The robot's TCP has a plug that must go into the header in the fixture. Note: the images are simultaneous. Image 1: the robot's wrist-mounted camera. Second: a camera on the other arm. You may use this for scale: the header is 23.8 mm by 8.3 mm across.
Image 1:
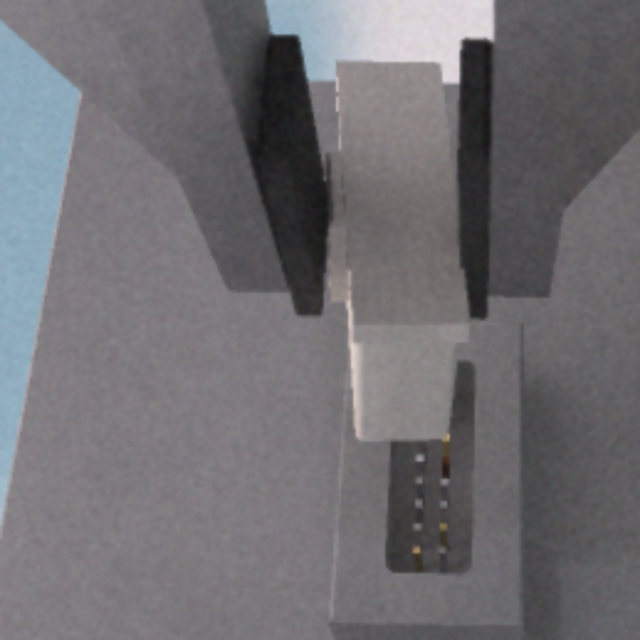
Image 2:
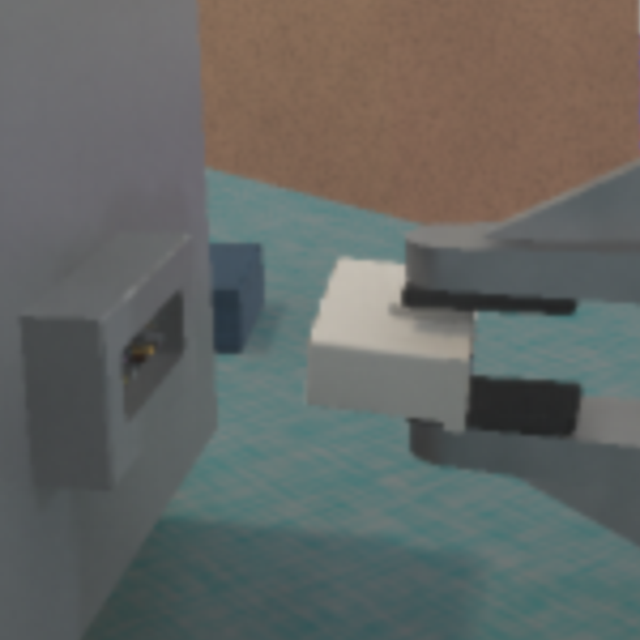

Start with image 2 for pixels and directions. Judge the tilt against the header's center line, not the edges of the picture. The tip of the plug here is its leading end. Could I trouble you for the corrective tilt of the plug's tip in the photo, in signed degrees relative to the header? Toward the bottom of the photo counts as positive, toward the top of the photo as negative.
+4°
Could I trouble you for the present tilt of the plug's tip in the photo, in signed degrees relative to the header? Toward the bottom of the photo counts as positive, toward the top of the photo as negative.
-4°
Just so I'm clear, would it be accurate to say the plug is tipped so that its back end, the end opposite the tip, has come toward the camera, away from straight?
No
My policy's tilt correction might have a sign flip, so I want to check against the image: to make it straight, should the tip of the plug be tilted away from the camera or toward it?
The tip should be tilted away from the camera.
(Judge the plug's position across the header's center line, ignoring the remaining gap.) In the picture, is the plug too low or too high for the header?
It's too high in the picture.
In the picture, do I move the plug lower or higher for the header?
Move it lower in the picture.
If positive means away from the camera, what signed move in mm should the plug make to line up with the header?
-1.9 mm
